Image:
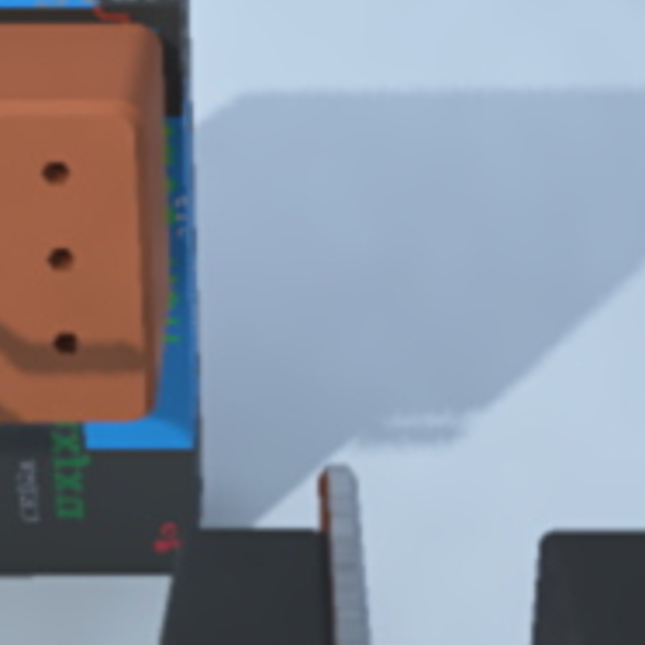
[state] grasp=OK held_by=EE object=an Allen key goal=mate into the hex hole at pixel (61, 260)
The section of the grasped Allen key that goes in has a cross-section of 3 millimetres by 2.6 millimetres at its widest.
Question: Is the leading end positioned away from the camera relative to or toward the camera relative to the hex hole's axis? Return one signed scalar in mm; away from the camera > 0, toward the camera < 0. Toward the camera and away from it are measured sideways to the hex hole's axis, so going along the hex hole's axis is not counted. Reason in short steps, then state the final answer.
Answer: Leading end at [337, 476], hex hole at [61, 260]
Gap along the axis ≈ 41.6 mm
Pushed straight in, it lands at [318, 174]
Its miss has a component of 111.6 px toward the camera
Scale that way ≈ 8.13 px/mm
Offset = 111.6 / 8.13 = 13.7 mm
Final answer: -13.7
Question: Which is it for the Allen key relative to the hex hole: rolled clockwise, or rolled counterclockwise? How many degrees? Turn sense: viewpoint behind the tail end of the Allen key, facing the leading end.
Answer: Hard to tell from this view: probably between 21° clockwise and 13° counterclockwise. A closer look or another angle would help.
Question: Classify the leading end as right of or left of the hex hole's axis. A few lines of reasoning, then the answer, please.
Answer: Leading end at [337, 476], hex hole at [61, 260]
Gap along the axis ≈ 41.6 mm
Pushed straight in, it lands at [318, 174]
Its miss has a component of 245.8 px right
Scale that way ≈ 9.28 px/mm
Offset = 245.8 / 9.28 = 26.5 mm
Final answer: right
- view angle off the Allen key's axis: 43°
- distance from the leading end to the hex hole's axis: 29.8 mm
